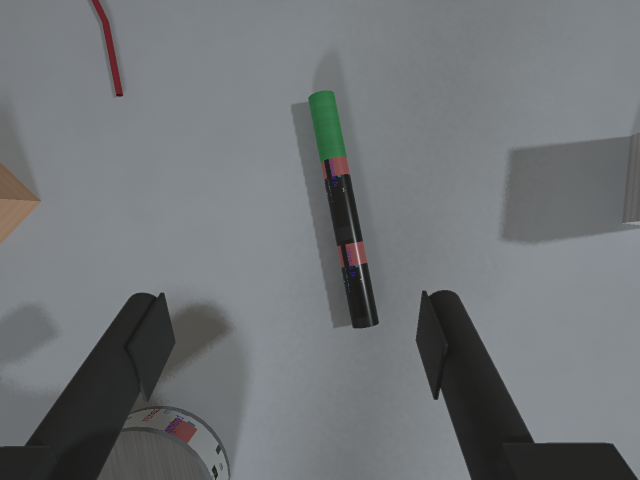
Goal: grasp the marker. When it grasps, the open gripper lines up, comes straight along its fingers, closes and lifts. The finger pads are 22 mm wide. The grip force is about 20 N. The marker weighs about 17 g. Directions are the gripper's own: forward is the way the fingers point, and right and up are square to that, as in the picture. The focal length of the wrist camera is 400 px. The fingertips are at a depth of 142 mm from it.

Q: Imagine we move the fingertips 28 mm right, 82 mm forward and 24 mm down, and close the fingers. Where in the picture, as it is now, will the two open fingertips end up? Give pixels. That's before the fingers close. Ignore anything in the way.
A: (275, 258) and (431, 257)

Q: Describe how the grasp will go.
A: It slips out as the fingers close.

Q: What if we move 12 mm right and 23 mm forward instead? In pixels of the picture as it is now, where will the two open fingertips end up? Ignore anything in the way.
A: (219, 281) and (436, 280)

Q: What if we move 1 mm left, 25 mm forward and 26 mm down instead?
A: (197, 328) and (397, 326)

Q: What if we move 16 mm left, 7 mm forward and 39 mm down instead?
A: (154, 381) and (365, 380)

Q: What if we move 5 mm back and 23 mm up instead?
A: (151, 271) and (429, 268)
